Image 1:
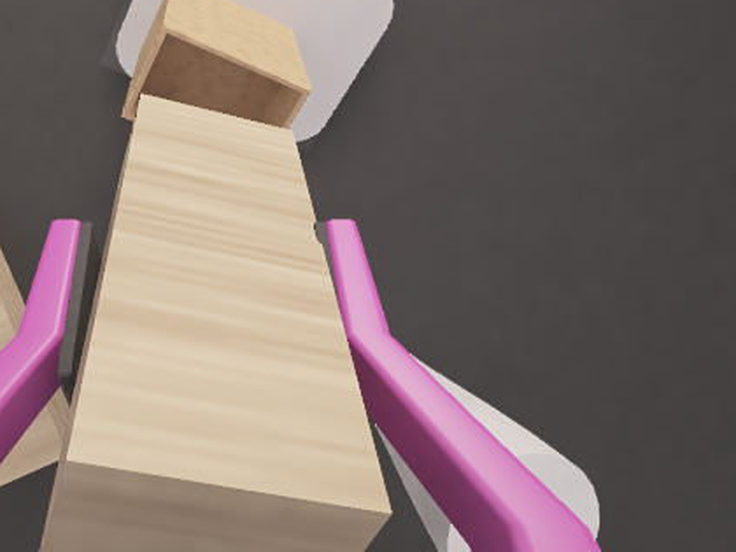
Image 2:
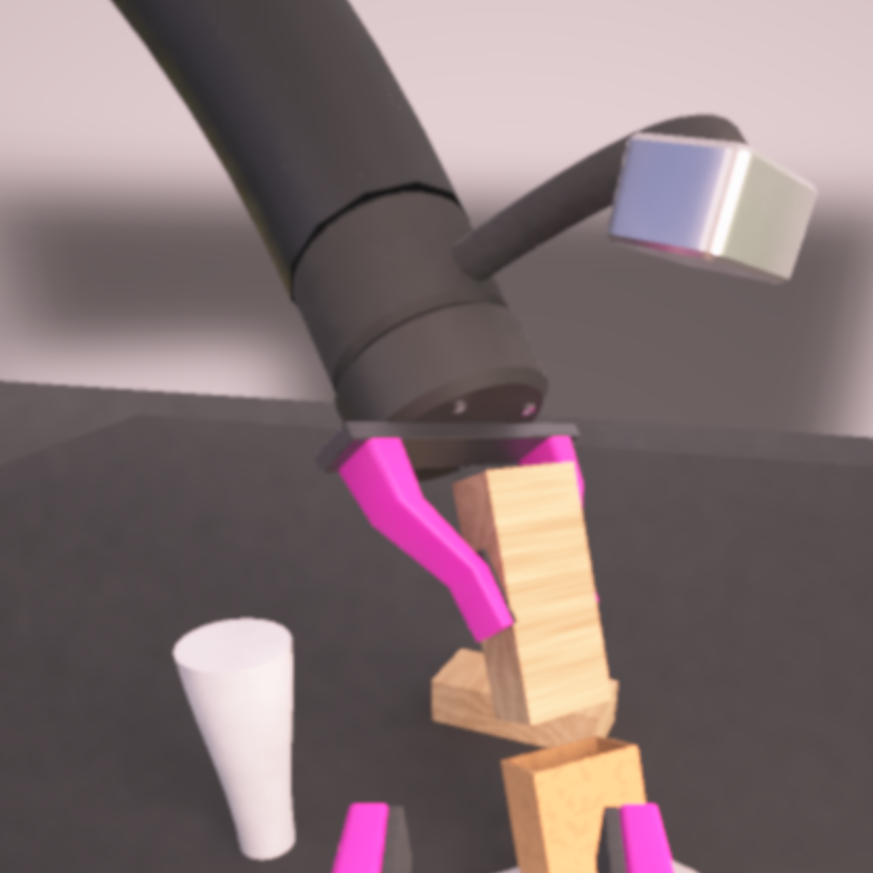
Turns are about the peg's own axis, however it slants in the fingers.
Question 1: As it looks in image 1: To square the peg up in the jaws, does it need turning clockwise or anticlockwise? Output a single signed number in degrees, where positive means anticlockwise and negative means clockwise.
16
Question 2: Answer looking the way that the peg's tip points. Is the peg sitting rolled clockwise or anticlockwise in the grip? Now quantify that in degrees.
16° clockwise
